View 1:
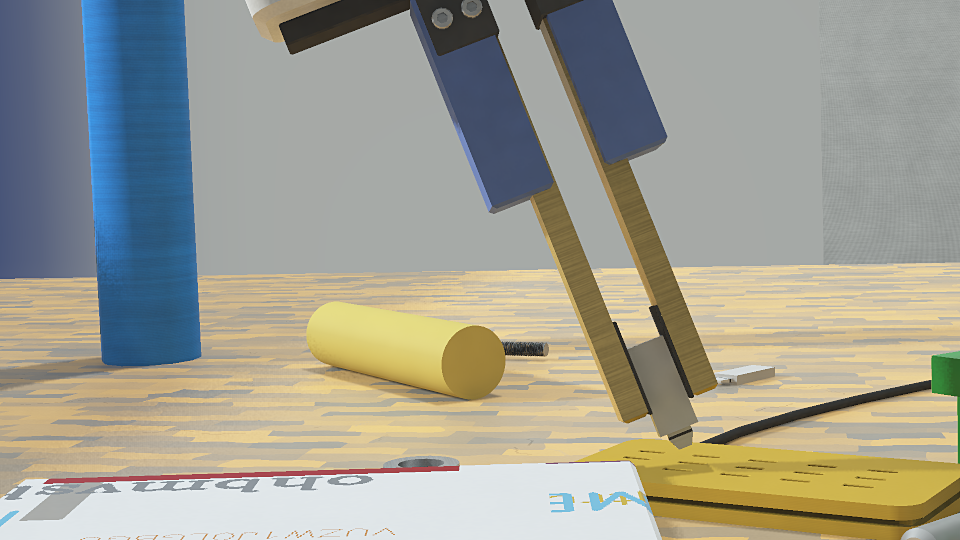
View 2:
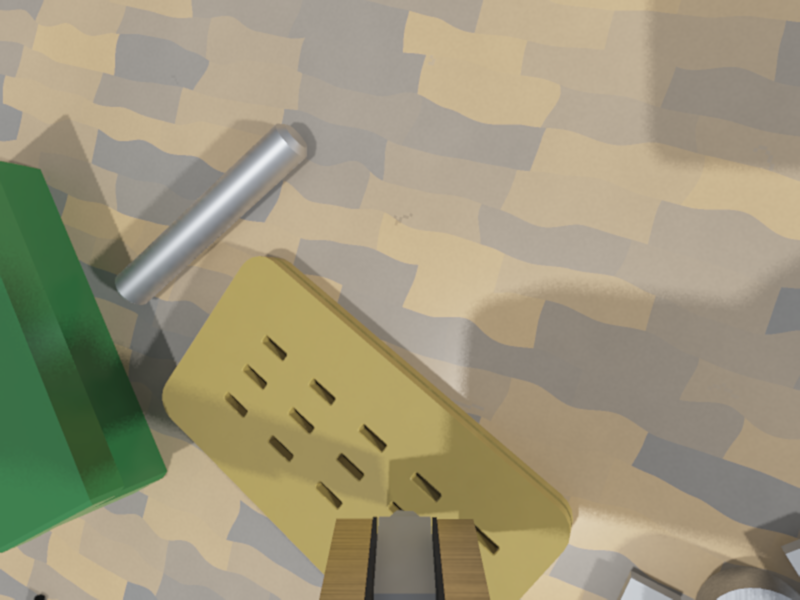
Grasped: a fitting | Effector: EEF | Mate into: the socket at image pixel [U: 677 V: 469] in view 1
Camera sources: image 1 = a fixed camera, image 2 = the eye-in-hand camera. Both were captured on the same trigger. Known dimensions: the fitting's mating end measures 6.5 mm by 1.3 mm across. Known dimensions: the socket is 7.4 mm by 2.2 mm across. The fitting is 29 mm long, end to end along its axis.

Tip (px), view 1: (685, 447)
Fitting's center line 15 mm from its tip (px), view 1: (663, 392)
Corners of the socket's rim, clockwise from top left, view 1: (662, 469), (665, 467), (692, 469), (688, 471)
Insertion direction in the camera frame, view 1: [0.04, 1.00, 0.09]
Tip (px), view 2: (404, 512)
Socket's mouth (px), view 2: (425, 487)
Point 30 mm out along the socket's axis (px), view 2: (374, 542)
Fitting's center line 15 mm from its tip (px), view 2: (404, 553)
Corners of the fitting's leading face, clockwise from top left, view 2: (396, 510), (413, 510), (413, 513), (396, 513)
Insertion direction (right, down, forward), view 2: [0.34, -0.02, 0.94]
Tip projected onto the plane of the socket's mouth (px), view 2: (411, 504)
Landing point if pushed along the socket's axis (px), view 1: (685, 465)
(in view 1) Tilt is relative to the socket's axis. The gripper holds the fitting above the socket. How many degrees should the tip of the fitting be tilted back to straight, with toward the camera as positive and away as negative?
-5°
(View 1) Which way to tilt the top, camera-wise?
Toward the camera.
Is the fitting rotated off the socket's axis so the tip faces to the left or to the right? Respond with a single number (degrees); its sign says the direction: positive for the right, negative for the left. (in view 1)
20
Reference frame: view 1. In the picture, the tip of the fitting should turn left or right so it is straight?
left
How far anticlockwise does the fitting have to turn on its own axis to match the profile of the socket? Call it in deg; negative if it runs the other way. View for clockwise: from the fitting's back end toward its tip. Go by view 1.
-36
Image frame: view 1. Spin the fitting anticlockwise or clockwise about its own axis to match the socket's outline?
Clockwise
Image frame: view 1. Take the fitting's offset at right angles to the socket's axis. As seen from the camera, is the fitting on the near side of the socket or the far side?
far
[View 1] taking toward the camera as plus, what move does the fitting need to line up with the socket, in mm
+4.8 mm
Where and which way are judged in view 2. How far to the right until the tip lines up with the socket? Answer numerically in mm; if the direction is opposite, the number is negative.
3.2
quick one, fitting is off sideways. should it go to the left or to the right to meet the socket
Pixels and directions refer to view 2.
to the right
